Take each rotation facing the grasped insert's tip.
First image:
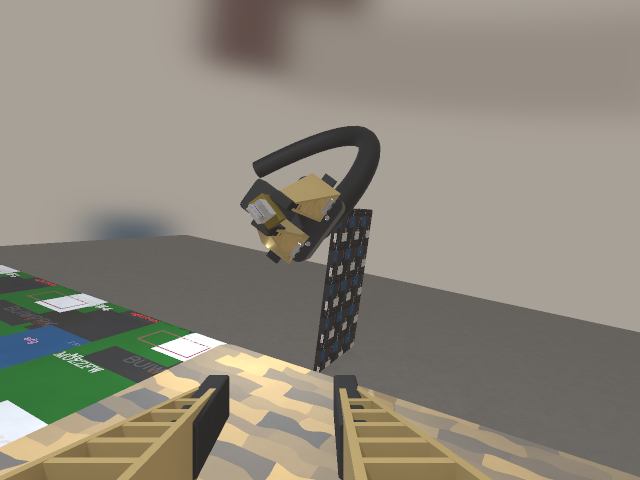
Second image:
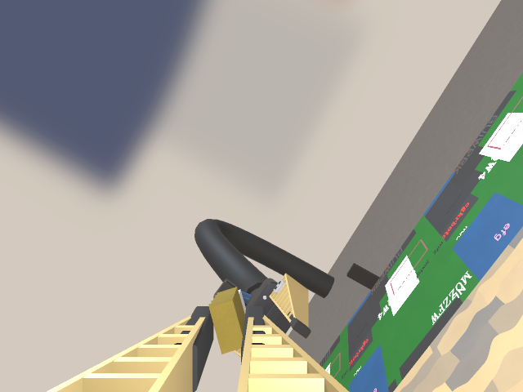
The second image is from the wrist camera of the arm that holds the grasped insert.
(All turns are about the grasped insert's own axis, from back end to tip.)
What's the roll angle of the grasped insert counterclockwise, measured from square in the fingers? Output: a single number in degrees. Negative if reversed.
-17
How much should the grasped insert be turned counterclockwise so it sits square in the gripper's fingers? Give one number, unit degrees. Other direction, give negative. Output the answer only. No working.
+17
